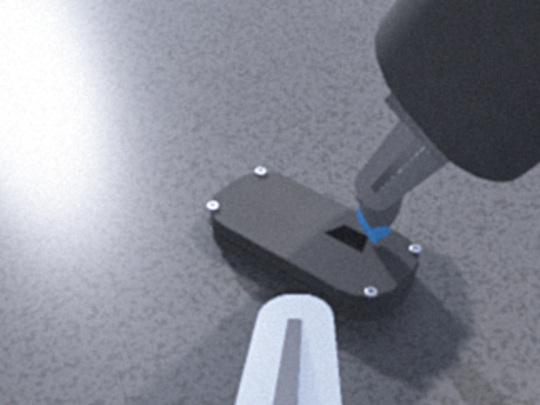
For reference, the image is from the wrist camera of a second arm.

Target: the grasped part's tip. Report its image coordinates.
[373, 235]
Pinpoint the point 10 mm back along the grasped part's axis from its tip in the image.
[376, 214]
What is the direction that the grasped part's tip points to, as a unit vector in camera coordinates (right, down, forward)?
[-0.04, 0.64, 0.77]
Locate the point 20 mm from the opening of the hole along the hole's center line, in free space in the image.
[353, 194]
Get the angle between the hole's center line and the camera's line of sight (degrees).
49.5
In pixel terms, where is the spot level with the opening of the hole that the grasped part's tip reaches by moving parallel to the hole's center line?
[372, 241]
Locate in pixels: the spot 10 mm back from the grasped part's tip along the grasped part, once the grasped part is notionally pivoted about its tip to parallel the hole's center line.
[375, 214]
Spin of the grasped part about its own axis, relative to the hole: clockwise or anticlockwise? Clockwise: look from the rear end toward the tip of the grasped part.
clockwise
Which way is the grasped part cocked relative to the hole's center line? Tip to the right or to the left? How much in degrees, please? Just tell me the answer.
1.4° left
